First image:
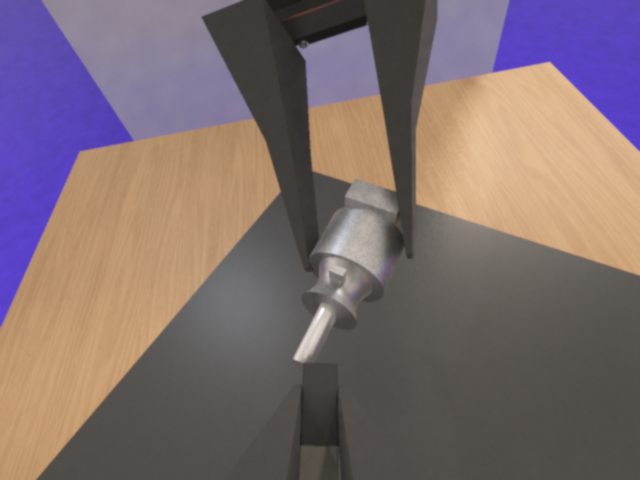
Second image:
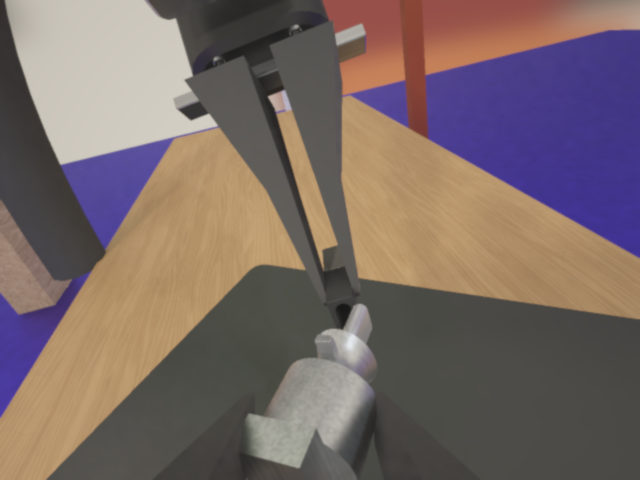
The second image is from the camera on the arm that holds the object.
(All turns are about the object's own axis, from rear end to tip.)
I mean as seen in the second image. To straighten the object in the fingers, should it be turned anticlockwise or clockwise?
Clockwise
